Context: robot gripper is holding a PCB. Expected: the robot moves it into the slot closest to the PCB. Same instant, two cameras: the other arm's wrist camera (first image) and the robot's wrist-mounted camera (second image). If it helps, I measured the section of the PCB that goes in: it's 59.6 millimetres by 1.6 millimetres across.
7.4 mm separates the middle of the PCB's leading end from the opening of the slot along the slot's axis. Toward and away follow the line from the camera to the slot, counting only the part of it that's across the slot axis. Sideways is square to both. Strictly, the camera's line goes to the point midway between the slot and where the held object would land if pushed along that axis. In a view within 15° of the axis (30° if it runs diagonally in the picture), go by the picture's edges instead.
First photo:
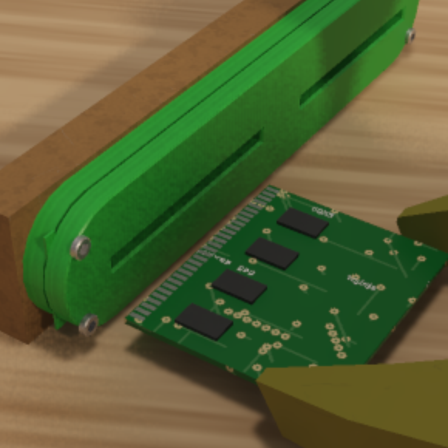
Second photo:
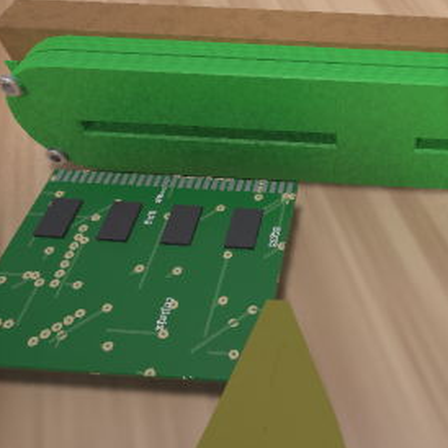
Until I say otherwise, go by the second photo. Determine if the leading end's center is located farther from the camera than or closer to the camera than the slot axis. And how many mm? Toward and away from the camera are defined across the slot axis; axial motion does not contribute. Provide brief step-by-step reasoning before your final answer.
The second photo: leading end at [176, 177], slot at [207, 134]
The first photo: leading end at [201, 248], slot at [193, 195]
Let g be the gap along the axis, d the offset away from the second photo's camera, and s the offset to the right in the second photo
s ≈ -2.8 mm
In the second photo it looks 12.6 mm out along the axis: 0.72 g + 0.7 d + 0.01 s = 12.6
In the first photo it looks 10.8 mm across the axis (down is positive): 0.98 d - 0.21 s = 10.8
Solving: g = 7.4 mm, d = 10.4 mm
=> 10.4 mm farther
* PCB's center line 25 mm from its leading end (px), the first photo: [293, 287]
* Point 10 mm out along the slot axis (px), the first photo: [229, 209]
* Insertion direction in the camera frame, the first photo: [-0.85, -0.37, 0.36]
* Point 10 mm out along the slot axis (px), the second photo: [195, 163]
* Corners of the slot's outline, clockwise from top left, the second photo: [78, 122], [334, 135], [334, 146], [84, 132]
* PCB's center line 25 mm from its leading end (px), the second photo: [142, 261]
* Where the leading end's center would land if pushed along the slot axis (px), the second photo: [185, 156]
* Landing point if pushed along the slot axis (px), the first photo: [175, 237]
